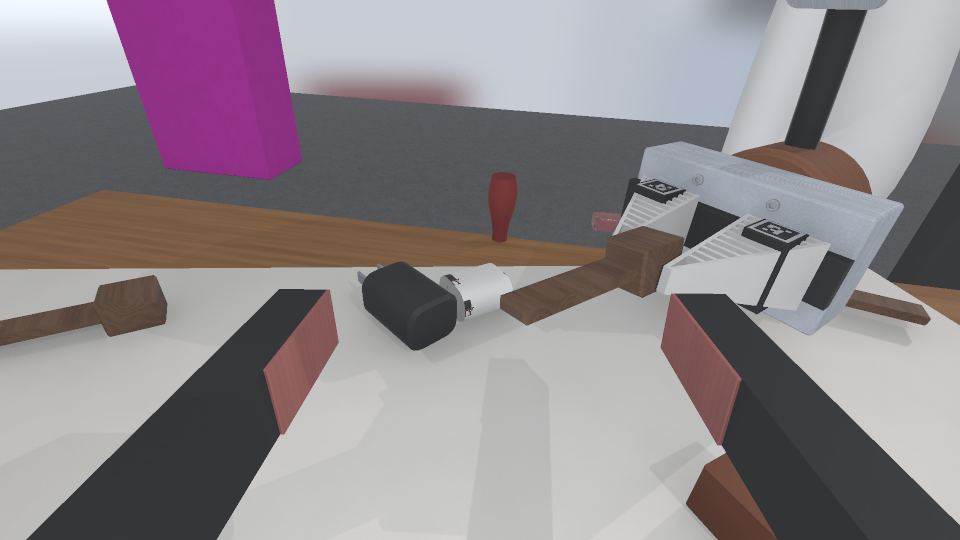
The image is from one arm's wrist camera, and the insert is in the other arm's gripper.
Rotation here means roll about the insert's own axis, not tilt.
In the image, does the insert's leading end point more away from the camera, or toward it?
Toward
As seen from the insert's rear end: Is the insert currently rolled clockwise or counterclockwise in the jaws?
Clockwise
